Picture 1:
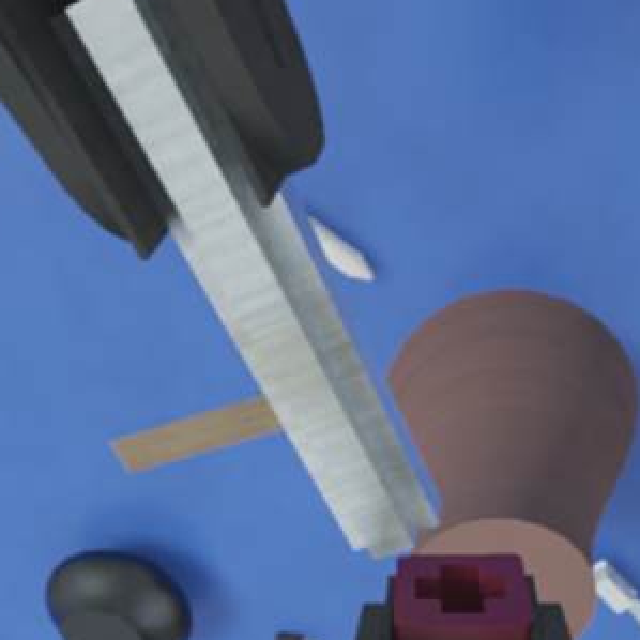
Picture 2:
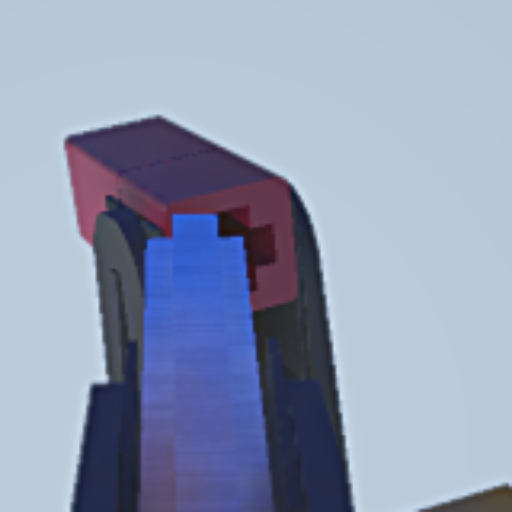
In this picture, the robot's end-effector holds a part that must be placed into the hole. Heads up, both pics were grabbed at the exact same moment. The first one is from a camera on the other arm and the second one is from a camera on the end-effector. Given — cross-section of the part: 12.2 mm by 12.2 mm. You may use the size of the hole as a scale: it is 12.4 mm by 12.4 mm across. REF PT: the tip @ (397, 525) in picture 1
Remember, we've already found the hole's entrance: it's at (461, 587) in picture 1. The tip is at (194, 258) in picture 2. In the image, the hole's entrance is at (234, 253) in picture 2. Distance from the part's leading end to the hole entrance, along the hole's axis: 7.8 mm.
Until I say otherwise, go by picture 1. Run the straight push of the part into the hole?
Not yet. Swing the part's rear end 21.2° right and 7.5° to the far side, pivoting on its tip. Turn it 5.1° counterclockwise, as seen from its rear end. Move the part 8.5 mm right and 3.6 mm to the near side. Then push it straight in.
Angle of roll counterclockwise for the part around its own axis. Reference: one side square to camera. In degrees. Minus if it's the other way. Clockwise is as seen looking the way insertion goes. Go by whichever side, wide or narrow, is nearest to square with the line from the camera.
-20.3
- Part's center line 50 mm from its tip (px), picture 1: (195, 135)
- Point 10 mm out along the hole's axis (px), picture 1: (461, 522)
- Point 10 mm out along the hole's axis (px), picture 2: (264, 273)
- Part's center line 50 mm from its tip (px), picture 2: (204, 489)
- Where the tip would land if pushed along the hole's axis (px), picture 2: (173, 242)
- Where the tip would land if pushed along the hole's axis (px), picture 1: (399, 574)
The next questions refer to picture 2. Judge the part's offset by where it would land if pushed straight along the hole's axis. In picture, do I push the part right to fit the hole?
Yes
